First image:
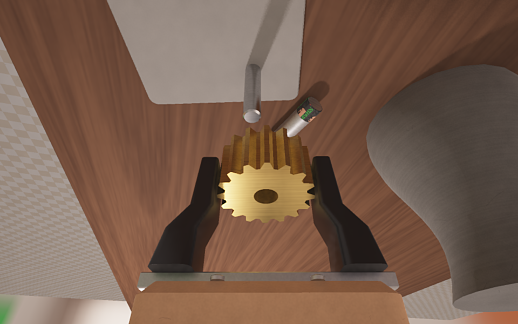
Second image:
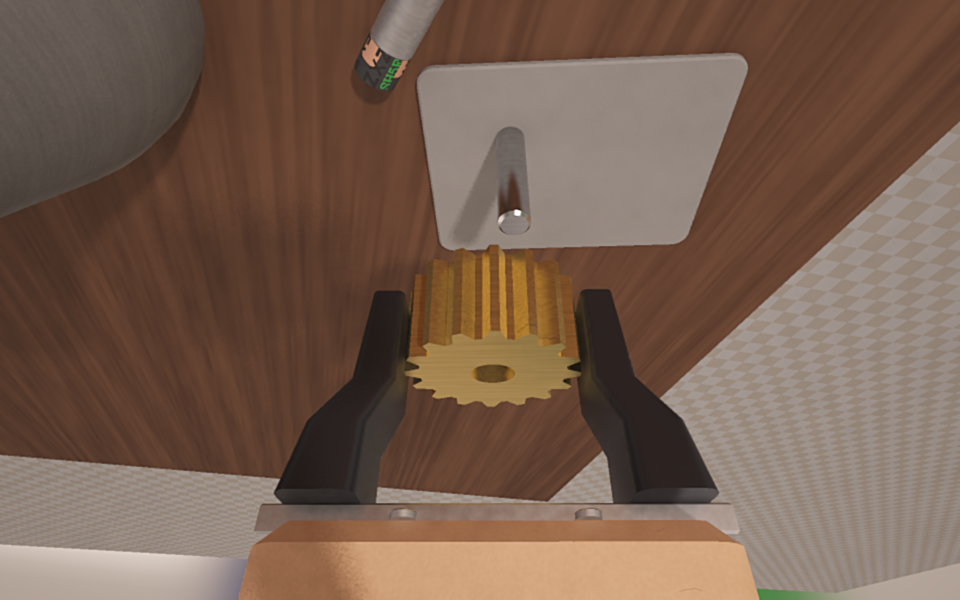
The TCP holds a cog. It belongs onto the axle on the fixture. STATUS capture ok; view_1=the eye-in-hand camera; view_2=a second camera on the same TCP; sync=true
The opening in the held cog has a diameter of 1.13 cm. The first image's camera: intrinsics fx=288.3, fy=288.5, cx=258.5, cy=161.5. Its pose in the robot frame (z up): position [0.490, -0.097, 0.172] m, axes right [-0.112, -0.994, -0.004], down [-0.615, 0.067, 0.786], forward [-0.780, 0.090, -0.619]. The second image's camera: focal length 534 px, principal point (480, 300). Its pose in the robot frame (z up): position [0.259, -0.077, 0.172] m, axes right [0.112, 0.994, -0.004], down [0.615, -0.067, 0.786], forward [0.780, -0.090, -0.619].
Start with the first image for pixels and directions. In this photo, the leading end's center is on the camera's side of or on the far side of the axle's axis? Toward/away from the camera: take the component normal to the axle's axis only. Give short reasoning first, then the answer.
The first image: leading end at (265, 159), axle at (251, 117)
The second image: leading end at (491, 294), axle at (514, 225)
Let g be the gap along the axis, d the offset away from the first image's camera, and s the offset to the right in the first image
s ≈ 7.5 mm
In the first image it looks 21.1 mm out along the axis: 0.68 g + 0.73 d - 0.02 s = 21.1
In the second image it looks 18.7 mm out along the axis: 0.69 g - 0.72 d - 0.07 s = 18.7
Solving: g = 29.5 mm, d = 1.6 mm
Answer: far side

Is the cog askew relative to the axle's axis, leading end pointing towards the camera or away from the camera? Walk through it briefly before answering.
Leading end at (265, 159)
20 mm back along its center line: (265, 189)
If it were straight, that would be at (265, 192)
The difference has a component of 2.3 px towards the camera
At about 1.15 px/mm, that's 2.3 / 1.15 = 2.0 mm
Its back end leans asin(2.0 / 20) = 6° that way, so its leading end points away from the camera
Answer: away
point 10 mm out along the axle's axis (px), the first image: (251, 129)
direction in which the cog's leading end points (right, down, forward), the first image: [0.01, -0.72, 0.69]
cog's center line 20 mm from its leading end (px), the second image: (492, 359)
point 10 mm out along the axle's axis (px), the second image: (515, 248)
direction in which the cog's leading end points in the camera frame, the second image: [0.00, -0.84, 0.54]
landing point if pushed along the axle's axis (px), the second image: (490, 221)
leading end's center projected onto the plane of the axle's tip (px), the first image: (264, 119)
